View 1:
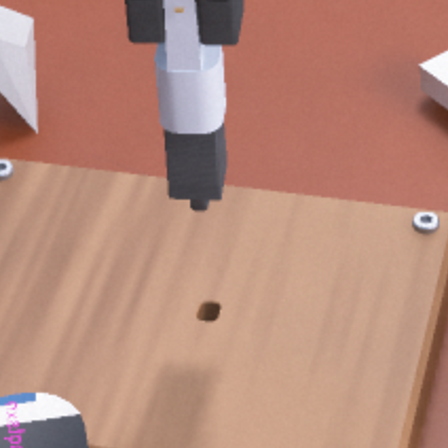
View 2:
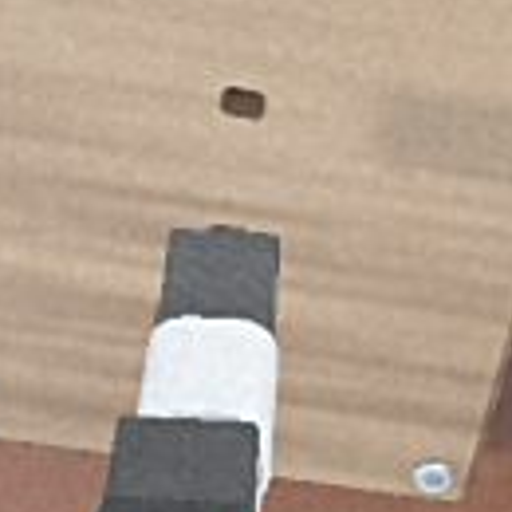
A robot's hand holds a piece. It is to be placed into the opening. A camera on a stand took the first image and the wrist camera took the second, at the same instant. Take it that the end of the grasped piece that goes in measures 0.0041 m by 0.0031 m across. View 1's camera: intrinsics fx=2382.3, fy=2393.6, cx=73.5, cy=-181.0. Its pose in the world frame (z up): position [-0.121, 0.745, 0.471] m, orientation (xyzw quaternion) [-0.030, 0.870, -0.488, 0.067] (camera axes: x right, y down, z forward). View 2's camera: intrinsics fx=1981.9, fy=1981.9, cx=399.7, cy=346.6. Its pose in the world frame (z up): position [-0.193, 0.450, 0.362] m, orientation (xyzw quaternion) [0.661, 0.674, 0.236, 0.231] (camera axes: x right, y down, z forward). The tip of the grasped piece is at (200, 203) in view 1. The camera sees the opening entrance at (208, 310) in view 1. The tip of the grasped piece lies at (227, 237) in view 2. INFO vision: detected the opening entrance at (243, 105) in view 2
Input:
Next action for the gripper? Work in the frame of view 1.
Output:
Roll the piece 7° clockwise, as seen from its tail end. Then slide it straight in.
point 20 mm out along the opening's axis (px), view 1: (201, 222)
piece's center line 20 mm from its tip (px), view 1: (192, 109)
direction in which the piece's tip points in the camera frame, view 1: [0.09, 0.85, 0.51]
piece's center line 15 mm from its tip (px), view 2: (216, 333)
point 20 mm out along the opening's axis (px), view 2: (230, 212)
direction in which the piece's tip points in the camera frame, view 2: [0.00, -0.62, 0.78]
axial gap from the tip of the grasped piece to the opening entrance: 2.42 cm
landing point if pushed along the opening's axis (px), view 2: (243, 105)
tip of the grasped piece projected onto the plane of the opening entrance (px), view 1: (208, 310)
